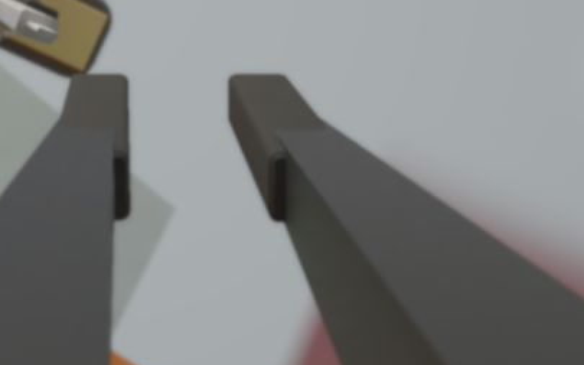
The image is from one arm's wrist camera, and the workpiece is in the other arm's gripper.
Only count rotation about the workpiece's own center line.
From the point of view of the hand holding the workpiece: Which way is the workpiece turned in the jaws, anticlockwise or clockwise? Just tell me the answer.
clockwise
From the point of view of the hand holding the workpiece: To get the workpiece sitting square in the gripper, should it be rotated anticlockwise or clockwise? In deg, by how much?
anticlockwise, 5 deg
